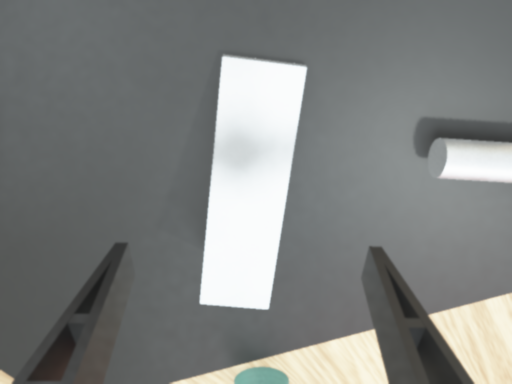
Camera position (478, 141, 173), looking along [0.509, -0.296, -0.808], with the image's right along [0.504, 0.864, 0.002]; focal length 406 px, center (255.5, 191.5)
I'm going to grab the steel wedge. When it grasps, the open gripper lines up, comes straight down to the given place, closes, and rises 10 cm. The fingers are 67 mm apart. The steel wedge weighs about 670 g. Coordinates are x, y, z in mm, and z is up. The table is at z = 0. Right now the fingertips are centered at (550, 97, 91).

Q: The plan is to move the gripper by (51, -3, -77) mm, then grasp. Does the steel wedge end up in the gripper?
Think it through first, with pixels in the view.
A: Open fingertips: (231, 212) and (362, 215)
Their height above the table: 13 mm
Way in: a finger hits the steel wedge at (222, 240).
Answer: No.

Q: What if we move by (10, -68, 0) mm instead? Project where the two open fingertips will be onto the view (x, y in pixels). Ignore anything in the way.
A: (0, 347) and (192, 349)

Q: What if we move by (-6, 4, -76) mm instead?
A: (174, 118) and (331, 121)

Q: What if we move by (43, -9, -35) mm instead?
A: (202, 268) and (362, 271)

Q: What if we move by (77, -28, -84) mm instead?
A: (219, 252) and (336, 254)
